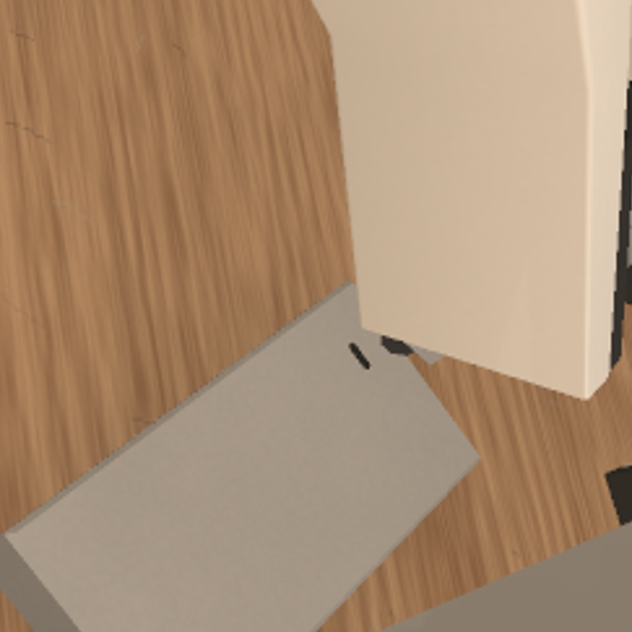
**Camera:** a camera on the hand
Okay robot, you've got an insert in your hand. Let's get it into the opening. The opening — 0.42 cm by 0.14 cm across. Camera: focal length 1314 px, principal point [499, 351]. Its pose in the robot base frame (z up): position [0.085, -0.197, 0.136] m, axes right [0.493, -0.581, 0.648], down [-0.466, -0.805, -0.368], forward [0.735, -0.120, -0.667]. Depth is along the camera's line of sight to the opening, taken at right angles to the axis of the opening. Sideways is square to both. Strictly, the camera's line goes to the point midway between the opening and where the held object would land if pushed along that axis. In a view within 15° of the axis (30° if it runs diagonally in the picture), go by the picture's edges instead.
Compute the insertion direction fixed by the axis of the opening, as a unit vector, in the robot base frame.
[0.00, 0.00, -1.00]

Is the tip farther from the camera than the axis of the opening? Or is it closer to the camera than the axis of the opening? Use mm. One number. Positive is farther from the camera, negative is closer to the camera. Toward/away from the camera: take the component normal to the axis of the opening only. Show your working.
Tip at [387, 347], opening at [359, 355]
Gap along the axis ≈ 26.1 mm
Pushed straight in, it lands at [258, 428]
Its miss has a component of 123.7 px closer to the camera
Scale that way ≈ 6.13 px/mm
Offset = 123.7 / 6.13 = 20.2 mm
So: -20.2

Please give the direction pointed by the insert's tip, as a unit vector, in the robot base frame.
[0.22, 0.01, -0.98]
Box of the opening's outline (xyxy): [348, 342, 370, 369]
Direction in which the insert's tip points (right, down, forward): [-0.53, 0.25, 0.81]
